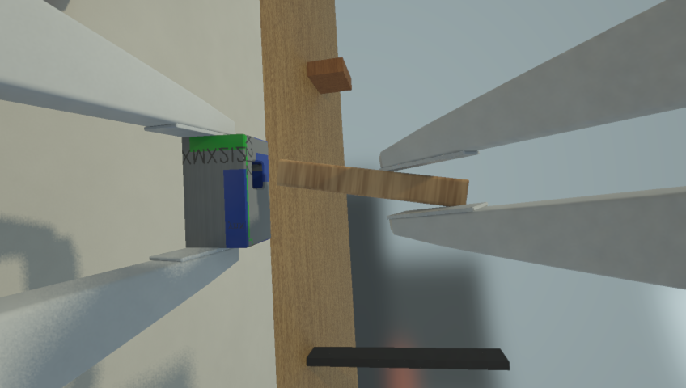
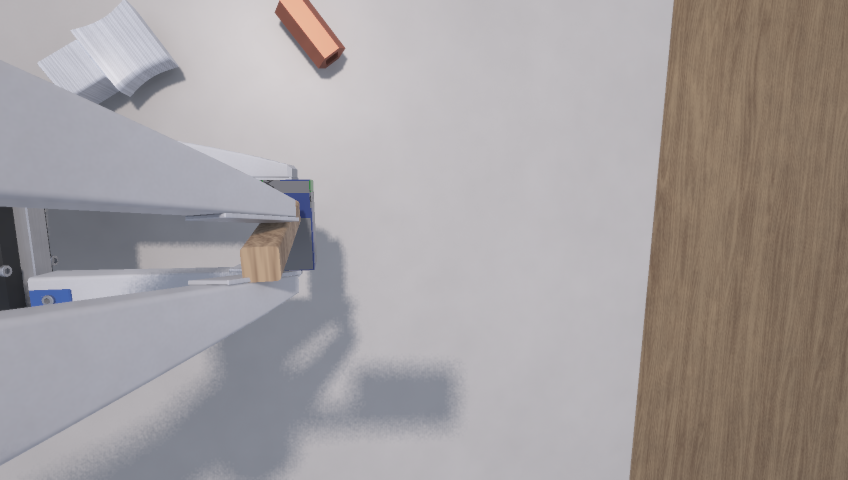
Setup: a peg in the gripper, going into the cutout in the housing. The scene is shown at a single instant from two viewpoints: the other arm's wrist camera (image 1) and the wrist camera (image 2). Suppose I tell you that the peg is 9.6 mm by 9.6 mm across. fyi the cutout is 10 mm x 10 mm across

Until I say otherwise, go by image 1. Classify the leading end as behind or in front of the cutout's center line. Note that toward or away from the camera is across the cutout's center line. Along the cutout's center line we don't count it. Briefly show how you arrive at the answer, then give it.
Leading end at (282, 172), cutout at (258, 175)
Gap along the axis ≈ 8.9 mm
Pushed straight in, it lands at (260, 173)
Its miss has a component of 1.9 px away from the viewer
Scale that way ≈ 1.12 px/mm
Offset = 1.9 / 1.12 = 1.7 mm
=> Behind
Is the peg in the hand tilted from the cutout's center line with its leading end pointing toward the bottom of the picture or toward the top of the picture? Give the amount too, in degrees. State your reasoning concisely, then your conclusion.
Leading end at (282, 172)
50 mm back along its center line: (419, 188)
If it were straight, that would be at (420, 167)
The difference has a component of 21.2 px toward the bottom of the picture
At about 2.89 px/mm, that's 21.2 / 2.89 = 7.3 mm
Its tail end leans asin(7.3 / 50) = 8° that way, so its leading end points toward the top of the picture
=> 8° up
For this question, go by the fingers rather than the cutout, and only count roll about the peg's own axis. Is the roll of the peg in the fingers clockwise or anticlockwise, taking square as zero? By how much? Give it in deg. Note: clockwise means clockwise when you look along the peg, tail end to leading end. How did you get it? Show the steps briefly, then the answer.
Across its leading end, its midline runs from (281, 185) to (283, 159)
Square in the fingers, that would run from (281, 185) to (283, 159)
So it's rolled about 0°
=> 0°
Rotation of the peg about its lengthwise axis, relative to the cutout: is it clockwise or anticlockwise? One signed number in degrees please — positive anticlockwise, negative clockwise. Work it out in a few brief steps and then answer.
Across its leading end, its midline runs from (281, 185) to (283, 159)
Matched to the cutout, that would run from (281, 185) to (283, 159)
So it's rolled about 0°
=> 0
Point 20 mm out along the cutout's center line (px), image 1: (310, 173)
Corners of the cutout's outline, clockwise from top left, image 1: (251, 160), (263, 162), (264, 188), (252, 188)
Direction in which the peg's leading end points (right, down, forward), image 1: [-0.98, -0.12, 0.18]
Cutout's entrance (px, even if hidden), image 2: (285, 212)
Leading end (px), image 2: (287, 212)
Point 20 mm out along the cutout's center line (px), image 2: (279, 216)
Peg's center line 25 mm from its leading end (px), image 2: (280, 227)
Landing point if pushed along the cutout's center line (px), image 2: (290, 211)
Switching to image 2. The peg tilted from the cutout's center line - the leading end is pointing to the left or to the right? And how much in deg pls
0°
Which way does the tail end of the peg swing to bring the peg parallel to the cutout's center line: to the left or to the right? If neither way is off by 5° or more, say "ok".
ok
